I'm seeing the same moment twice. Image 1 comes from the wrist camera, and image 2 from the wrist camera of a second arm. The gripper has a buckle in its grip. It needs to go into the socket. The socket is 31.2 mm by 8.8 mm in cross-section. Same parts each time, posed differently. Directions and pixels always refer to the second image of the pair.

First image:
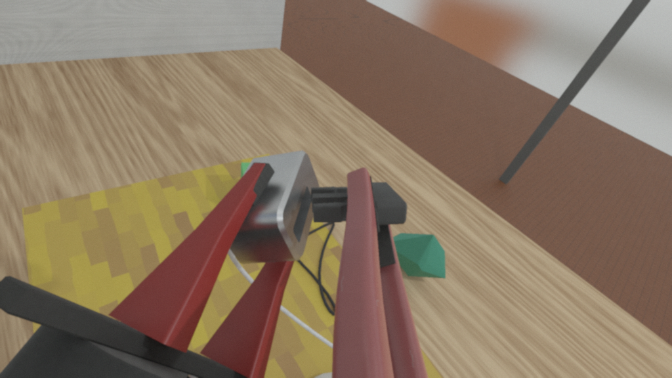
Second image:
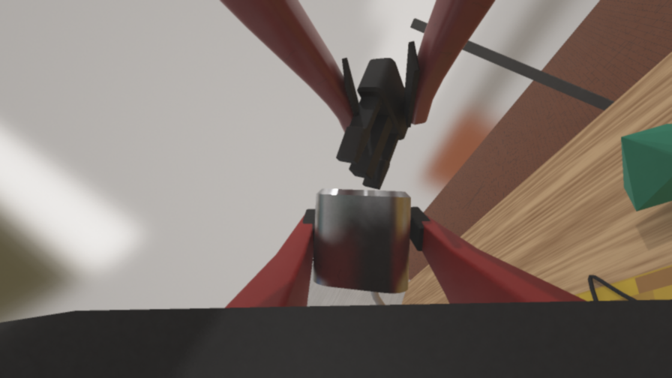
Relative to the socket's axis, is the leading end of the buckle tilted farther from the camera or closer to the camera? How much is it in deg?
12.5 degrees closer

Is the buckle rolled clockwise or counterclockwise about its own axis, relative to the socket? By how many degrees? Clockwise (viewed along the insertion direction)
20.9 degrees clockwise

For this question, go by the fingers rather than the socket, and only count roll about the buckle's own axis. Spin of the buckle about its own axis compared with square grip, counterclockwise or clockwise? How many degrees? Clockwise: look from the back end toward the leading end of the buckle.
15.5 degrees clockwise

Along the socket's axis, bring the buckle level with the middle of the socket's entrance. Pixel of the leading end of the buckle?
(359, 191)

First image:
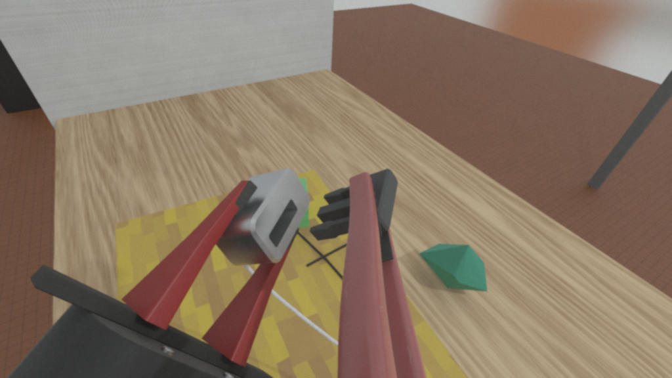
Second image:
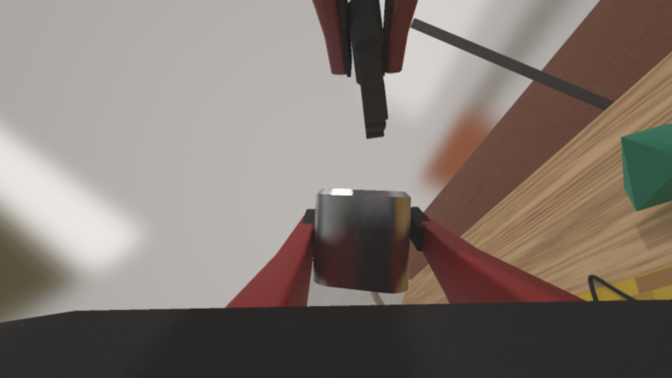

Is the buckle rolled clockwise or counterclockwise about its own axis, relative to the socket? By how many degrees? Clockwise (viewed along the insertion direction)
3.2 degrees counterclockwise

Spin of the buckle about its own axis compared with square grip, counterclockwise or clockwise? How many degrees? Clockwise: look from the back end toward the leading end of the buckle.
0.0 degrees

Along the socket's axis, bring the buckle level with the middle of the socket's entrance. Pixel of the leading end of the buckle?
(373, 191)

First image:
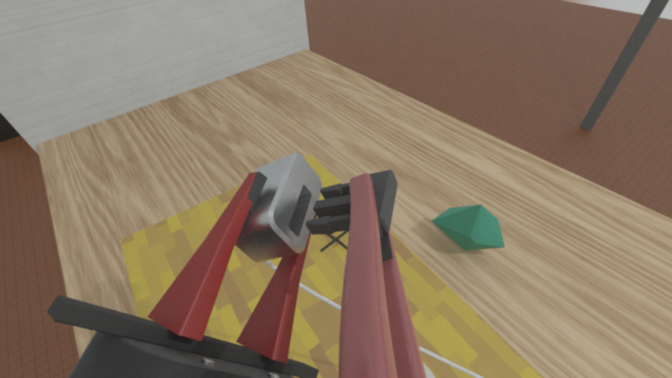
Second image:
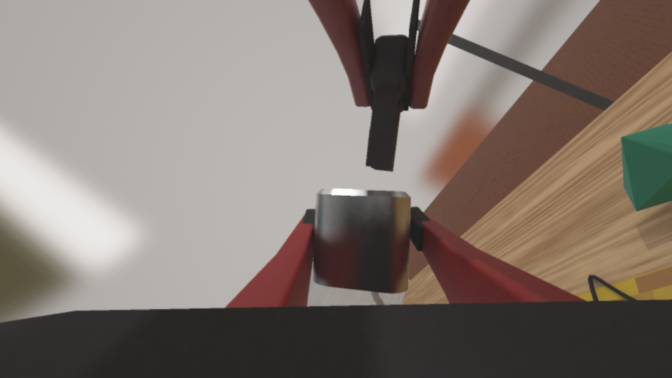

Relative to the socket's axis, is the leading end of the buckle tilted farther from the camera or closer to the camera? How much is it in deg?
4.2 degrees farther

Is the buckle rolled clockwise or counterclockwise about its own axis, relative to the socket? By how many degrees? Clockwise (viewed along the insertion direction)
3.9 degrees clockwise

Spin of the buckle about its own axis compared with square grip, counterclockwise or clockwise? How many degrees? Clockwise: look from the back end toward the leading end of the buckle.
0.1 degrees clockwise

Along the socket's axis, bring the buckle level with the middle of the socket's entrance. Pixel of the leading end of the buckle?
(380, 192)

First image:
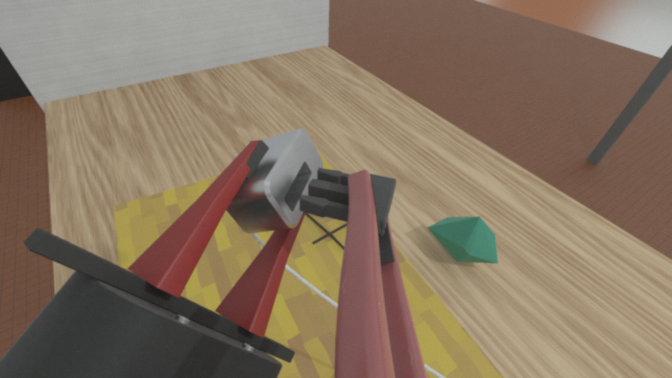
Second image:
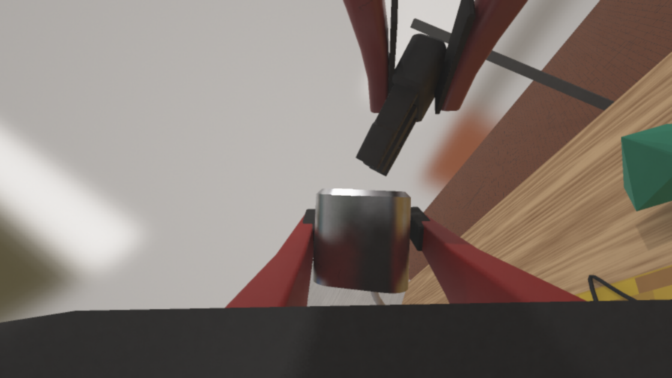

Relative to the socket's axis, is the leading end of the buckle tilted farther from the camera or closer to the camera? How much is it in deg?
4.1 degrees farther

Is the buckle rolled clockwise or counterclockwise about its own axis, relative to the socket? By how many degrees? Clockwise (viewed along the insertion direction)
6.5 degrees clockwise

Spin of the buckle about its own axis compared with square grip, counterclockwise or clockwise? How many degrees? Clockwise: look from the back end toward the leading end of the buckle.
7.1 degrees clockwise

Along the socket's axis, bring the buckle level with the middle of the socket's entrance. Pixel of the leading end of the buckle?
(371, 191)

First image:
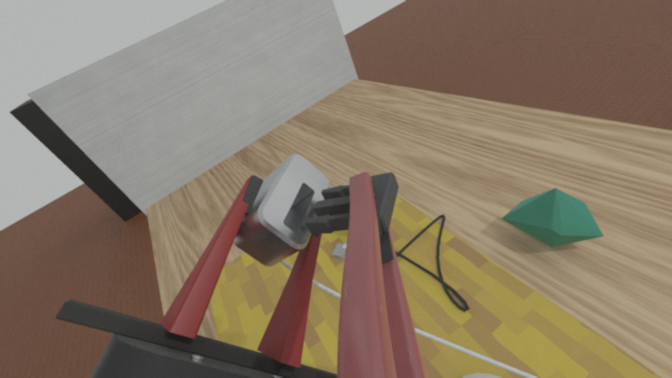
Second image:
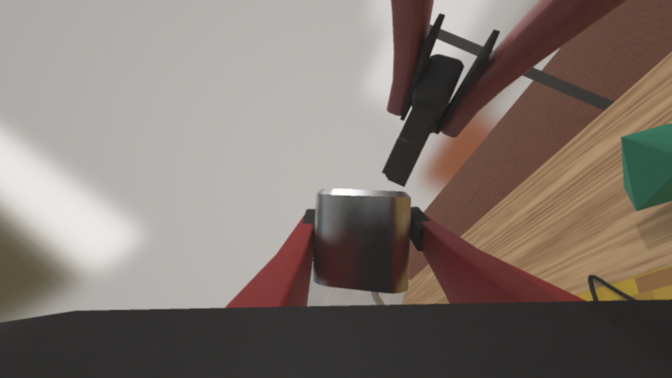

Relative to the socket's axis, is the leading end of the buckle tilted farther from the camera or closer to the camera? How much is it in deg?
1.0 degrees farther

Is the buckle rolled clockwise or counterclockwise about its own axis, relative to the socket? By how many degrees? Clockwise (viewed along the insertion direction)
4.9 degrees clockwise

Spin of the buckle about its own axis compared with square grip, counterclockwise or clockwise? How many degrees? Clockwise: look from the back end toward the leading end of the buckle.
4.9 degrees clockwise

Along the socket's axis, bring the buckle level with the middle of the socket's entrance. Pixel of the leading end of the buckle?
(394, 192)

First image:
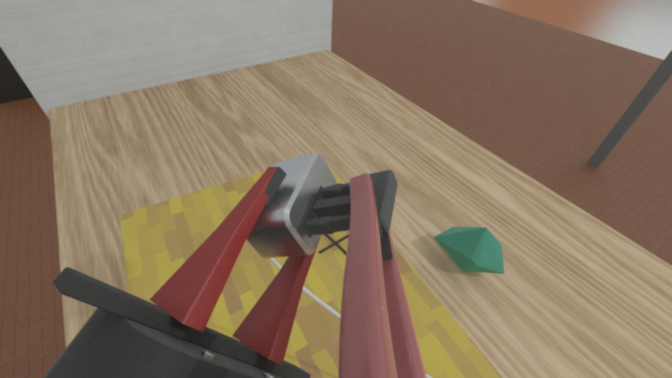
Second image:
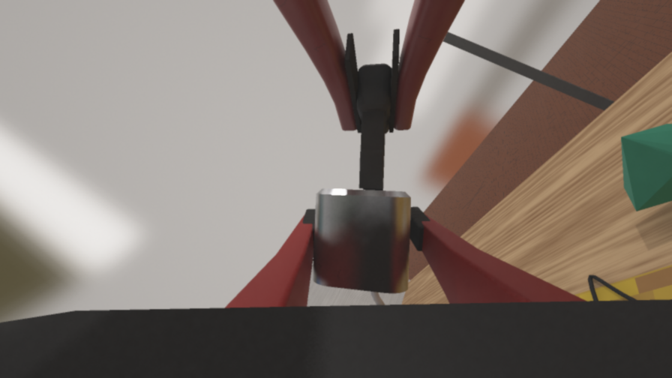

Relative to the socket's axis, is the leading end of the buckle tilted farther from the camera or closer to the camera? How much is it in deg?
0.0 degrees

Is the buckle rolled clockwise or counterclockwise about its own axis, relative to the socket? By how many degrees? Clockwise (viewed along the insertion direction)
0.0 degrees

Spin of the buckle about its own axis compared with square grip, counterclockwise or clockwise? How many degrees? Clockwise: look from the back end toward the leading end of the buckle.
0.0 degrees

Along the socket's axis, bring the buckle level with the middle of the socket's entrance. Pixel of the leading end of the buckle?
(372, 191)
